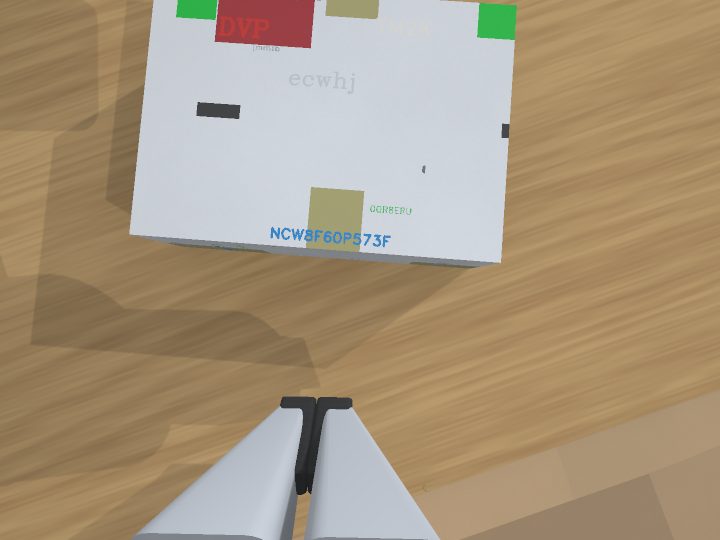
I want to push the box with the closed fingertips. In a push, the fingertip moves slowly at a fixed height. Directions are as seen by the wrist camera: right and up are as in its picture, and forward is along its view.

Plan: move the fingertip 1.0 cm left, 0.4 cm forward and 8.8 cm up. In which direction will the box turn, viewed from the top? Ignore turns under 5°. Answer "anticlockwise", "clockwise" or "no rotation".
clockwise

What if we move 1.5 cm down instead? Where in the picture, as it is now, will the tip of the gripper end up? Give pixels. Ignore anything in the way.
[317, 462]

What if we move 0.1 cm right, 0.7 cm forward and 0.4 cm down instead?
[324, 411]

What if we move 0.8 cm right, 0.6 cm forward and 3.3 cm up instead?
[345, 285]

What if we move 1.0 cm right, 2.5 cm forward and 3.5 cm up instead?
[355, 277]

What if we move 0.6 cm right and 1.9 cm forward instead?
[343, 386]

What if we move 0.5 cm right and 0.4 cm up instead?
[337, 392]
